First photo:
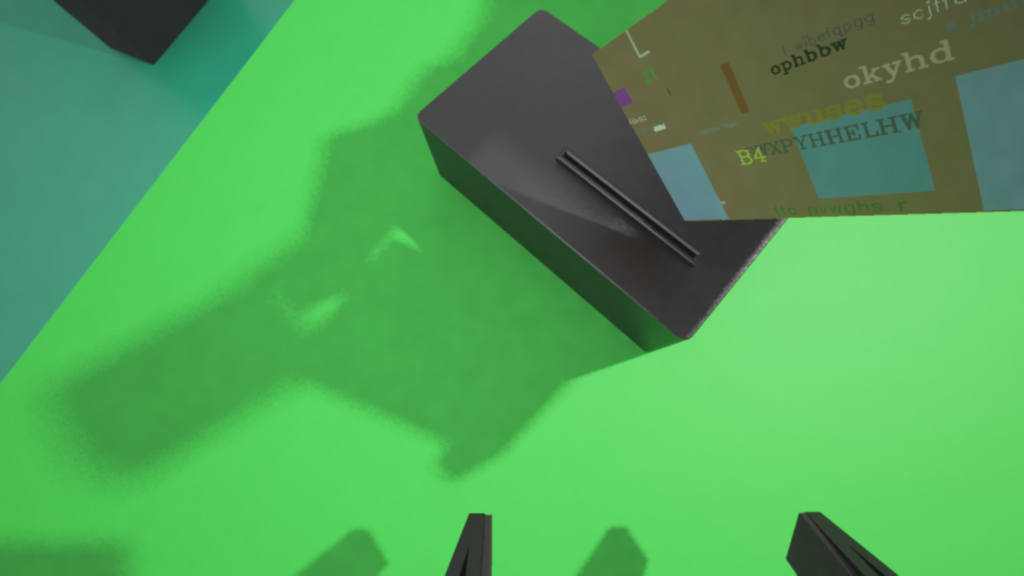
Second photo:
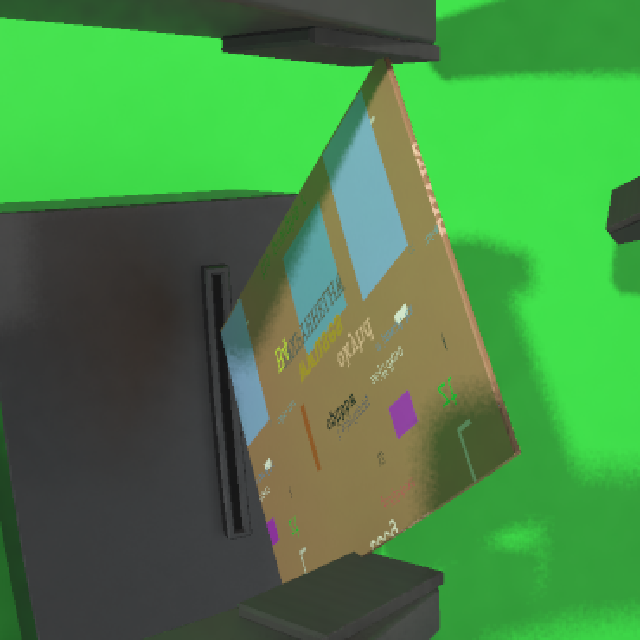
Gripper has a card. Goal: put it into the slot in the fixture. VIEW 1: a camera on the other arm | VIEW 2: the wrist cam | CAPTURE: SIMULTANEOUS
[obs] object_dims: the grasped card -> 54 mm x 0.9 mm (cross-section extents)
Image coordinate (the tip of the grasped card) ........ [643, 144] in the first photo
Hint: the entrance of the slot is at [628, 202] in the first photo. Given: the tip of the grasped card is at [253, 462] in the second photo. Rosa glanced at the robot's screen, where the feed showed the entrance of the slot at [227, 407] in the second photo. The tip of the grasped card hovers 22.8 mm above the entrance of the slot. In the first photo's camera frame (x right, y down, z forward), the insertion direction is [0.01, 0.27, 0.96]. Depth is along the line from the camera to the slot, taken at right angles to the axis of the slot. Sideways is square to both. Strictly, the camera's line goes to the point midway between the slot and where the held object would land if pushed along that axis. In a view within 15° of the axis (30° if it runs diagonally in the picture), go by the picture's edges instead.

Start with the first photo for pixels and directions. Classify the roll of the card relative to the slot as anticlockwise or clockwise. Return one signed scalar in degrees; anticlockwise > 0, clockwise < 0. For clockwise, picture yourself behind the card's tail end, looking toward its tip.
-3

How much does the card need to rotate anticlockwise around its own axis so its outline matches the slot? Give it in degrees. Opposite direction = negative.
3

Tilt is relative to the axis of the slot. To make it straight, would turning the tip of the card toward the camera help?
Yes

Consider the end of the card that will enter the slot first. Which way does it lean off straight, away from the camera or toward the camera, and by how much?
Away from the camera, 9°

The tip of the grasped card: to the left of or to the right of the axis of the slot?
Left

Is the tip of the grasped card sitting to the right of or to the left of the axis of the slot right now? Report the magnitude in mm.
4 mm left

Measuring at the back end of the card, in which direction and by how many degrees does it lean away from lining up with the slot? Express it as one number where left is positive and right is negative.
-32°

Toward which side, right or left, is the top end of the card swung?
right

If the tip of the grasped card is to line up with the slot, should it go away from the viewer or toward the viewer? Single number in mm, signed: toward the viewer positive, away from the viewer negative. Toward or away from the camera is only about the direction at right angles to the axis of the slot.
5

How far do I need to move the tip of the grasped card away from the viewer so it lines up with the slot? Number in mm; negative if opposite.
-5
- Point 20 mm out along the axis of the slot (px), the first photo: [645, 169]
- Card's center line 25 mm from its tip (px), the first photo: [719, 122]
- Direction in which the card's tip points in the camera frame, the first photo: [-0.41, -0.12, 0.91]
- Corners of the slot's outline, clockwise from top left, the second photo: [214, 278], [222, 277], [243, 527], [235, 528]
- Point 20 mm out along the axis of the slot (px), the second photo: [264, 430]
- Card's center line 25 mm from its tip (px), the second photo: [291, 416]
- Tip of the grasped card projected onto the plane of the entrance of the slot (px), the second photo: [212, 433]
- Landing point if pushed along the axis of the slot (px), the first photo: [623, 185]

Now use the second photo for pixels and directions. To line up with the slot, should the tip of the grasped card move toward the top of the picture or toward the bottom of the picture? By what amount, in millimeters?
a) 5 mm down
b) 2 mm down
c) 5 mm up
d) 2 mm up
c

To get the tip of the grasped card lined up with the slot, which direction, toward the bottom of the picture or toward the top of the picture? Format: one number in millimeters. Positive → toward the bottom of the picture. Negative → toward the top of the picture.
-5
